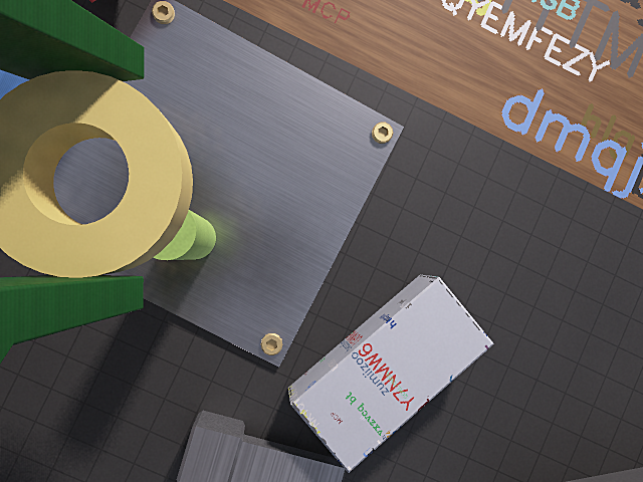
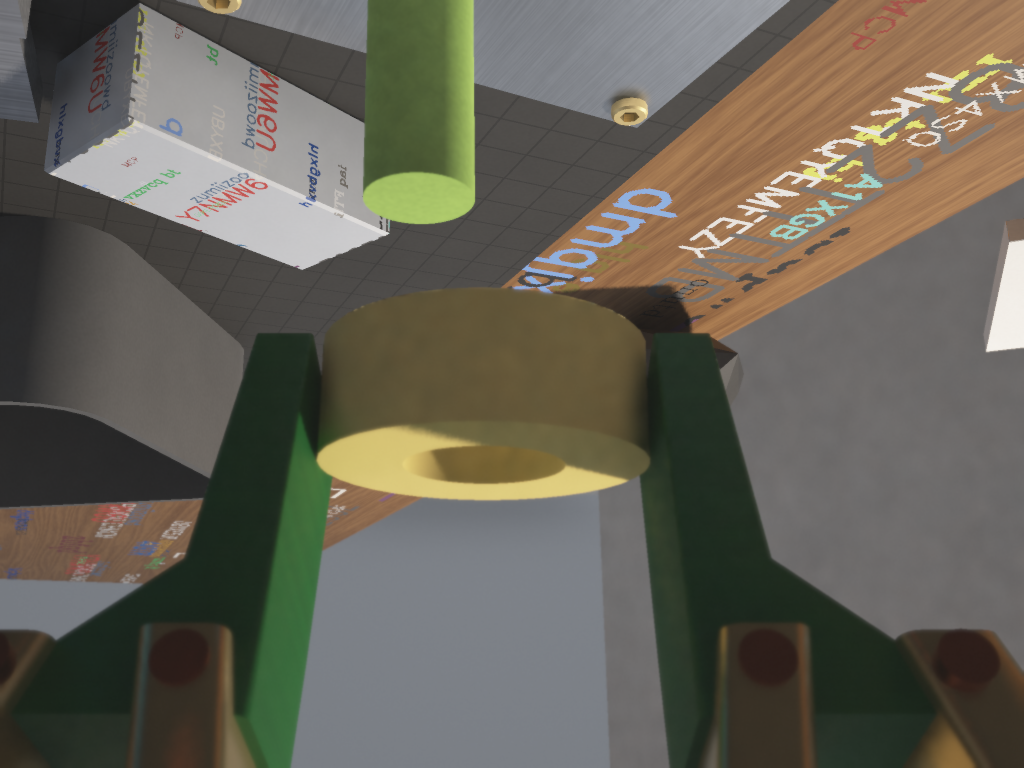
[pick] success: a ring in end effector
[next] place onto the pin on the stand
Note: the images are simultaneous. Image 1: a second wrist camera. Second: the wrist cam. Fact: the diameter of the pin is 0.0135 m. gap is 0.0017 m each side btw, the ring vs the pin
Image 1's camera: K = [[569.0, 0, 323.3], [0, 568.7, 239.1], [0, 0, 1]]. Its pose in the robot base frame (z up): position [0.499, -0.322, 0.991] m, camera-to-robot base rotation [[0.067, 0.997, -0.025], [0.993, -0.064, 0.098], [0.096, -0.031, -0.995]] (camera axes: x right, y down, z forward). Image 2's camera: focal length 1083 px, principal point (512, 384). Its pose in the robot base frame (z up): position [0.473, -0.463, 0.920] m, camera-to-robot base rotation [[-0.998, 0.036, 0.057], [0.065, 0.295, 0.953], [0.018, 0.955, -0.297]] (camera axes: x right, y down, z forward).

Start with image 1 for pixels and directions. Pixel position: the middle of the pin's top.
(166, 230)
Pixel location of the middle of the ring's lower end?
(100, 182)
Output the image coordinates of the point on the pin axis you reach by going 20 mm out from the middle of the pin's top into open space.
(147, 225)
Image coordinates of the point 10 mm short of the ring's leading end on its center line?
(82, 176)
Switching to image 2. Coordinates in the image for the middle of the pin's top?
(419, 199)
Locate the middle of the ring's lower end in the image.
(485, 348)
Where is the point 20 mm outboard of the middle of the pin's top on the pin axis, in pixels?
(417, 356)
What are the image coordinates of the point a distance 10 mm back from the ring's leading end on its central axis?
(484, 438)
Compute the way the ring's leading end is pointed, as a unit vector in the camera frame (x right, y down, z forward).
[0.00, -0.95, 0.31]
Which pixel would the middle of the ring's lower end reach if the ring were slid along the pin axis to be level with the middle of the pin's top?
(483, 165)
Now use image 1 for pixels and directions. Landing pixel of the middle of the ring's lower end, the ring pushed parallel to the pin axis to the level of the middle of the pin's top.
(129, 195)
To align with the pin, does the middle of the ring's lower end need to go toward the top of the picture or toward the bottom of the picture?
Down
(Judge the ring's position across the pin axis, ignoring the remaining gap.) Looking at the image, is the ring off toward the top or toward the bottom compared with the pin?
It's off toward the top of the image.
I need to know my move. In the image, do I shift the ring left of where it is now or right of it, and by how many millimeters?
Right of it, 8 mm
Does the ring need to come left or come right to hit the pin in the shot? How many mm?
Right, 8 mm
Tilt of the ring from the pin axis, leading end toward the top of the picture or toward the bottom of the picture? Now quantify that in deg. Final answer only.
1.0 degrees up
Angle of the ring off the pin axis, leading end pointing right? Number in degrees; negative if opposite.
+0.6
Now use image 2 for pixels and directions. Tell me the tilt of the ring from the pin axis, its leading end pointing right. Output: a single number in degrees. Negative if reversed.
+1.0
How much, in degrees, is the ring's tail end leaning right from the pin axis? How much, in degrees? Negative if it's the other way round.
-1.0
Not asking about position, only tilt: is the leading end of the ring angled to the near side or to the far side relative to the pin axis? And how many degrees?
0.5 degrees to the far side
